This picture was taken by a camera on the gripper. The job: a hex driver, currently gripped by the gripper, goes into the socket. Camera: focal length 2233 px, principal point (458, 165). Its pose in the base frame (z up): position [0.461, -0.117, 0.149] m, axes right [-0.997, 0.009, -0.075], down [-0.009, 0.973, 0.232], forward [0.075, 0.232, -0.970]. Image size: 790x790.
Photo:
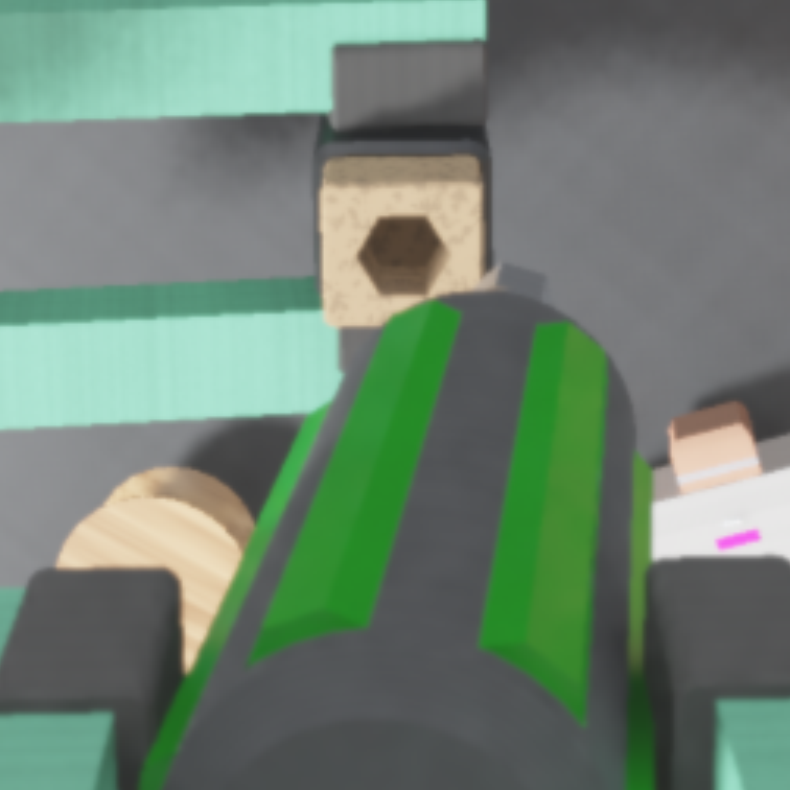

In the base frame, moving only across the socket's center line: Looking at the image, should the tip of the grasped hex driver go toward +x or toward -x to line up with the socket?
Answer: +x
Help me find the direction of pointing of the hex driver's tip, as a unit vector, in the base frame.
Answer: [-0.01, 0.02, -1.00]
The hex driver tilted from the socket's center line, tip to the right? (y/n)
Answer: Yes
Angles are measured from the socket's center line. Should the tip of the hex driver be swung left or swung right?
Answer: It should be swung left.
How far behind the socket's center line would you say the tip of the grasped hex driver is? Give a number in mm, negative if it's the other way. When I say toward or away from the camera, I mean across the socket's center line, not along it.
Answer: 6
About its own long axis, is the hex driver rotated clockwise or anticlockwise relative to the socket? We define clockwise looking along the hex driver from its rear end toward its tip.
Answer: Clockwise
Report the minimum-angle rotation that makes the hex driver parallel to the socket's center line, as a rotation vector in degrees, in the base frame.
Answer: [-1, -6, 0]
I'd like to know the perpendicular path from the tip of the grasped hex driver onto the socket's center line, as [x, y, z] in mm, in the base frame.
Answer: [11.4, -5.0, 1.1]
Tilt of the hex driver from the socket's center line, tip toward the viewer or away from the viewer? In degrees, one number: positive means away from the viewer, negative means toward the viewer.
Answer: 1
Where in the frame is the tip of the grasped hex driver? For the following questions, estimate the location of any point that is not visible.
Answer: (512, 304)
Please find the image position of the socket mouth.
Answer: (403, 255)
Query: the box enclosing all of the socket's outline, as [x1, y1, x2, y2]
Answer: [357, 215, 448, 296]
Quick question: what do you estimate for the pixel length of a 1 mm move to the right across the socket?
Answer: 9.5
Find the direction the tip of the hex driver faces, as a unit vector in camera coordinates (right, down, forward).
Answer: [0.09, -0.22, 0.97]
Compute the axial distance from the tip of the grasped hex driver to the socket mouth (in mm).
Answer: 2 mm
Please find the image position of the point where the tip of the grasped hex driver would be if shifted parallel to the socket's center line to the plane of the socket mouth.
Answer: (511, 299)
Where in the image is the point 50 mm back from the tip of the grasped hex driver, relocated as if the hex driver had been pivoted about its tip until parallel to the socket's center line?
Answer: (542, 475)
